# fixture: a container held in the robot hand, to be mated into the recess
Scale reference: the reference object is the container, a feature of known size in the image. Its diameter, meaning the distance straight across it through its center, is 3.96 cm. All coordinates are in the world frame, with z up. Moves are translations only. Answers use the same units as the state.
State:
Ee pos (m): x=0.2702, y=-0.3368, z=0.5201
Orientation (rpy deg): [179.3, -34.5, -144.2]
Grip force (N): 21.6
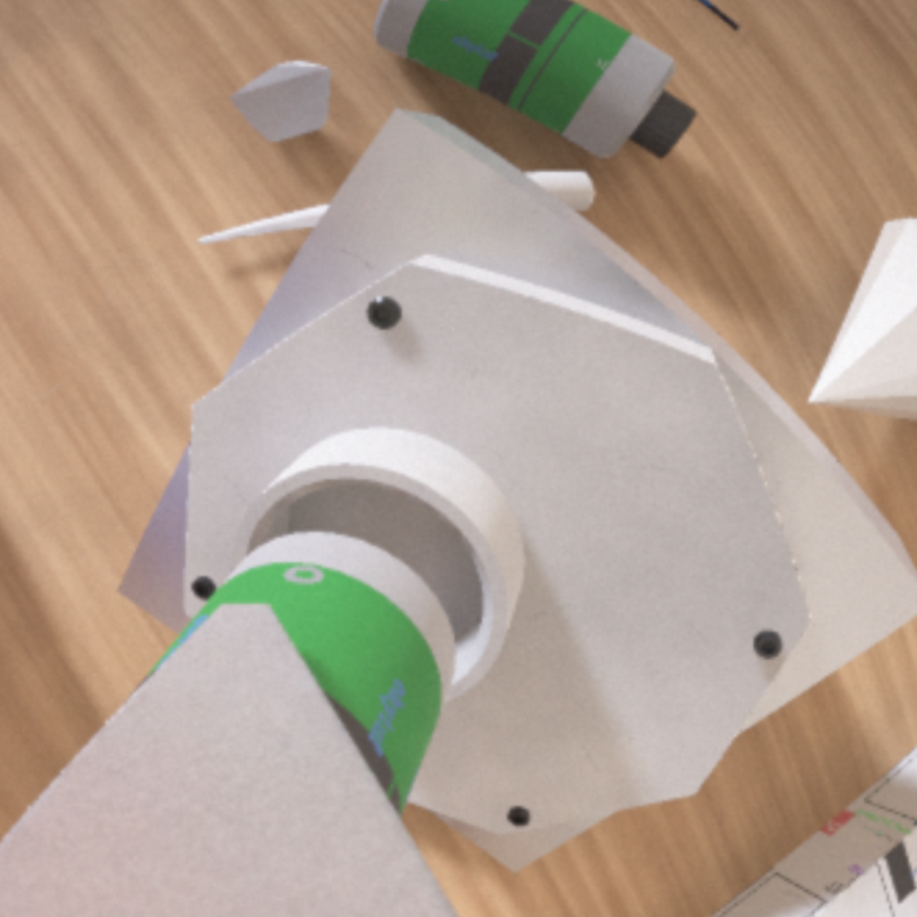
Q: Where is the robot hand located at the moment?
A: x=0.2702, y=-0.3368, z=0.5201
